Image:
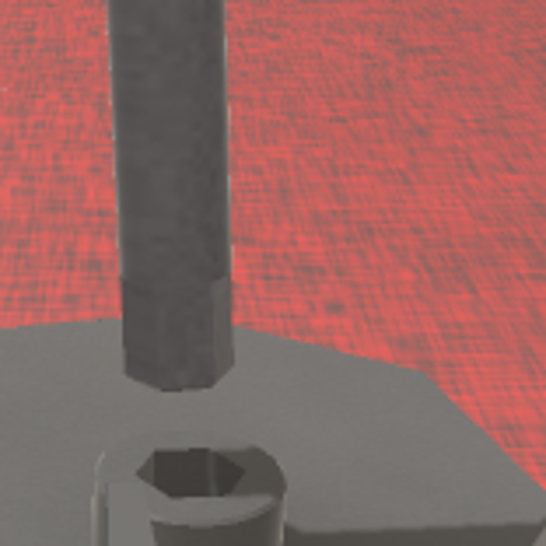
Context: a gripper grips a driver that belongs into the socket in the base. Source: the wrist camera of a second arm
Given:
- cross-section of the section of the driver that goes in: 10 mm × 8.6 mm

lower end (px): [179, 376]
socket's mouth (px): [190, 472]
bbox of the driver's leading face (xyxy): [134, 360, 224, 392]
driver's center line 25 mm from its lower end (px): [169, 101]
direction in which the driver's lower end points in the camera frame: [0.06, 0.94, 0.33]
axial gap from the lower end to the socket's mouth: 0.96 cm
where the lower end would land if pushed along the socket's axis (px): [174, 469]
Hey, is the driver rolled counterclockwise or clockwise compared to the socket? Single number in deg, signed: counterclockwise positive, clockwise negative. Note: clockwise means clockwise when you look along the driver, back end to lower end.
-1
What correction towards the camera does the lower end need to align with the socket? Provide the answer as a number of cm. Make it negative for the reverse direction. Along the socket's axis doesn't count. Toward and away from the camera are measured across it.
0.04
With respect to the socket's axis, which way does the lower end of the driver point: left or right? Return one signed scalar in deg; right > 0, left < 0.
5
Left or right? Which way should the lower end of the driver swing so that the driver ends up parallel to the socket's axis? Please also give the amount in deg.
left, 5 deg
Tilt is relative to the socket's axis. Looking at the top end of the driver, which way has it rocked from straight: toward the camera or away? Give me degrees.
Away from the camera, 5°
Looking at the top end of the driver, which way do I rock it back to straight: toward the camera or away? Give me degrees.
Toward the camera, 5°
